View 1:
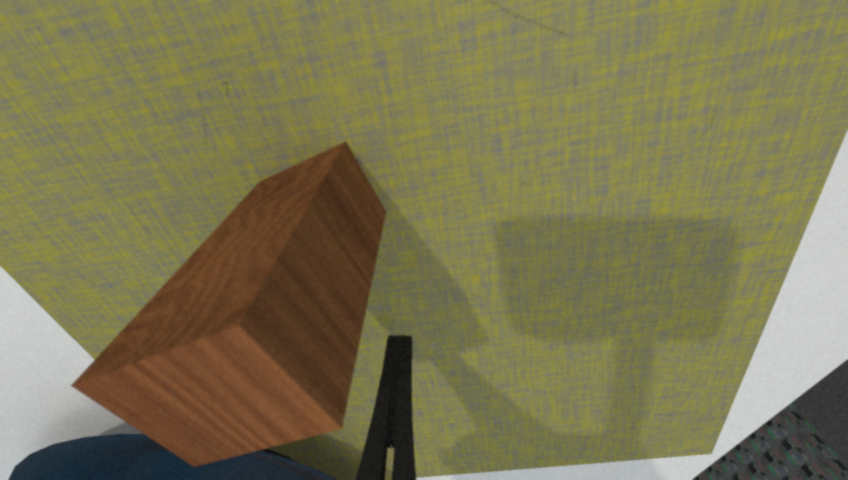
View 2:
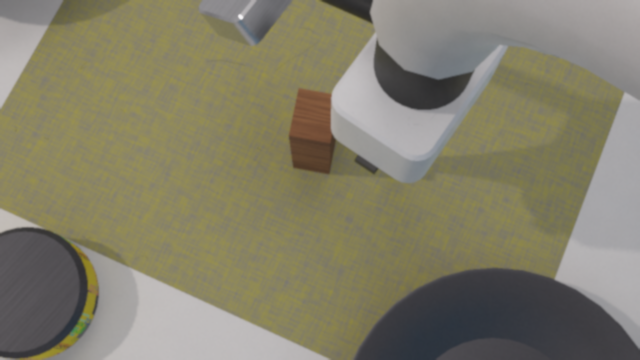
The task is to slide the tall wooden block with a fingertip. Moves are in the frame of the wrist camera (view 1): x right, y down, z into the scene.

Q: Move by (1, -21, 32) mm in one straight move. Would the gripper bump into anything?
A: Yes

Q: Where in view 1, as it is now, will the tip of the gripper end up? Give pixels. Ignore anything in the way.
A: (406, 273)

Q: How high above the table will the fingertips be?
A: -24 mm
